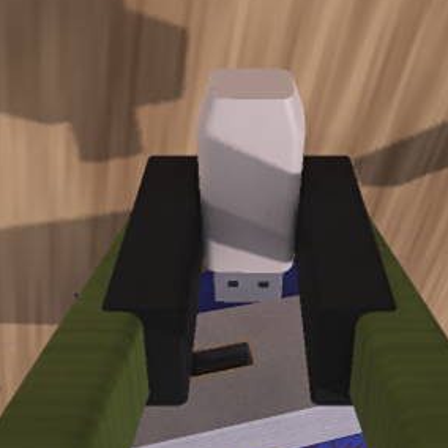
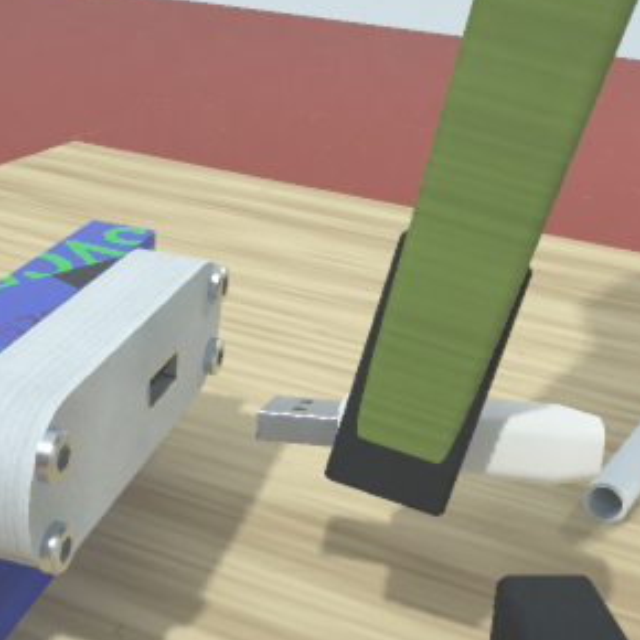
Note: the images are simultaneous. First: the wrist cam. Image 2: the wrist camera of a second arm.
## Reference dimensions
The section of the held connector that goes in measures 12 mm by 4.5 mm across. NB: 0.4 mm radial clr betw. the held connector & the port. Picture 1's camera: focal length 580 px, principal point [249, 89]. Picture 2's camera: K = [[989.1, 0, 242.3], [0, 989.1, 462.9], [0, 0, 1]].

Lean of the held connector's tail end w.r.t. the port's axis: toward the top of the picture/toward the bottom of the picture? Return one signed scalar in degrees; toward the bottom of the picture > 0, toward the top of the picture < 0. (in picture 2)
-6
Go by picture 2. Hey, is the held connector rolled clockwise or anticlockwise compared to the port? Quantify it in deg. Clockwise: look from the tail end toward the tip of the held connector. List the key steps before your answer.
Across its tip, its midline runs from [265, 431] to [266, 402]
Matched to the port, that would run from [265, 429] to [265, 403]
So it's rolled about 14° clockwise
So: 14° clockwise
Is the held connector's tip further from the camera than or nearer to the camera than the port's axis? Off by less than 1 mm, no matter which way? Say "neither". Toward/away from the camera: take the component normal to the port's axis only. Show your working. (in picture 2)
Picture 2: tip at [265, 416], port at [163, 379]
Picture 1: tip at [247, 291], port at [220, 359]
Let g be the gap along the axis, d the offset away from picture 2's camera, and s the offset downward in picture 2
s ≈ 2.5 mm
In picture 2 it looks 16.3 mm out along the axis: 0.95 g + 0.31 d = 16.3
In picture 1 it looks 5.0 mm across the axis (right is positive): -0.96 d + 0.28 s = 5.0
Solving: g = 18.6 mm, d = -4.5 mm
So: Nearer
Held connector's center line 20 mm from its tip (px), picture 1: [249, 220]
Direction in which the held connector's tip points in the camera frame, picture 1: [-0.01, 0.79, 0.61]
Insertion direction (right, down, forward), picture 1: [-0.03, 0.85, 0.52]
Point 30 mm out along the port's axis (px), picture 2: [346, 416]
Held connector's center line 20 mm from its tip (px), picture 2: [398, 428]
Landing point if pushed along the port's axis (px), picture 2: [151, 393]
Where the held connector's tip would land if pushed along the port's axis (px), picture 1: [245, 353]
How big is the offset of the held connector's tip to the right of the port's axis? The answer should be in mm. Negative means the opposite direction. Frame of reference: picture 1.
+5.0
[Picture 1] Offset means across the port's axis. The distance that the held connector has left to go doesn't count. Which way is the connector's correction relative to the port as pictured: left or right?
Left
